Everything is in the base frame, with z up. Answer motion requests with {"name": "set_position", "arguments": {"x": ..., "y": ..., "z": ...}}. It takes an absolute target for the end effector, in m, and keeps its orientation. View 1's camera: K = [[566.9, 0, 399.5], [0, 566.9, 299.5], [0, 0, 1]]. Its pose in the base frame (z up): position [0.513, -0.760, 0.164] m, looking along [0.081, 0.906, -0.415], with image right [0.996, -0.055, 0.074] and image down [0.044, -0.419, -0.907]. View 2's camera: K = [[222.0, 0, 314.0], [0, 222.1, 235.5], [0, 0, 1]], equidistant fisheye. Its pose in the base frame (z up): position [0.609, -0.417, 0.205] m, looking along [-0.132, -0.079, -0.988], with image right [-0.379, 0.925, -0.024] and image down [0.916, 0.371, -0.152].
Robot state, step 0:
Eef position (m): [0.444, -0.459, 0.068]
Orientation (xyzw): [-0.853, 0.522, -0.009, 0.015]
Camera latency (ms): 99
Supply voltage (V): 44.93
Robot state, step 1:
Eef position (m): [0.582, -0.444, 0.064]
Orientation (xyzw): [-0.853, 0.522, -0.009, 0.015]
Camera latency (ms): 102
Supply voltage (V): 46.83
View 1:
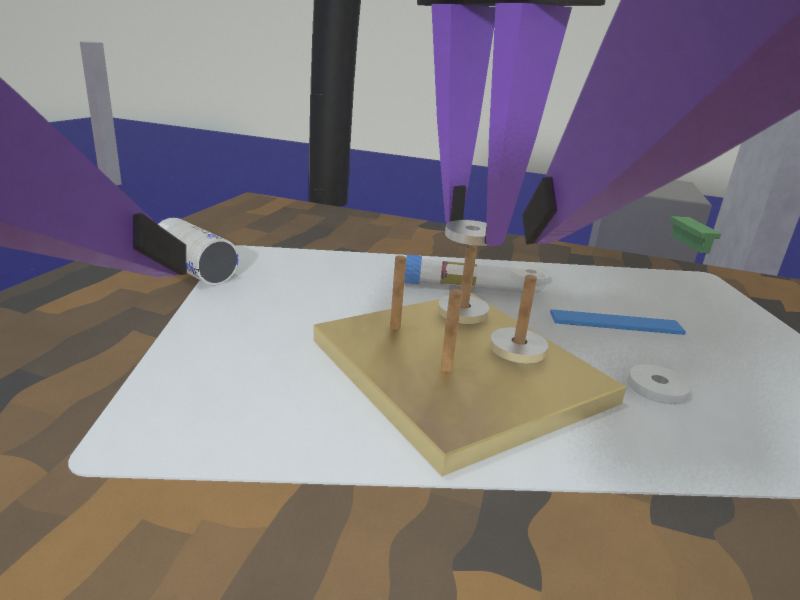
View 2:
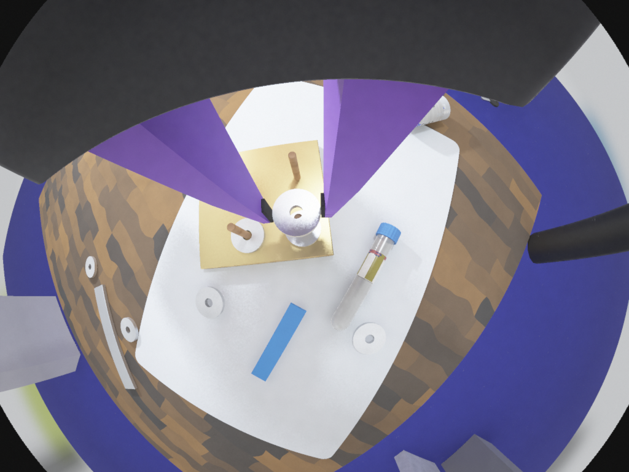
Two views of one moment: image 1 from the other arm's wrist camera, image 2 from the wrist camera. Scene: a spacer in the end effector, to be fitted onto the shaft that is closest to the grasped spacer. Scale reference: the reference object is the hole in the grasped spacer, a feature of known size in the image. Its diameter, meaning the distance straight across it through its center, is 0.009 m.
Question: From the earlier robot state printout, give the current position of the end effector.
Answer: [0.582, -0.444, 0.064]

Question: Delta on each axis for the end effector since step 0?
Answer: [0.138, 0.015, -0.004]
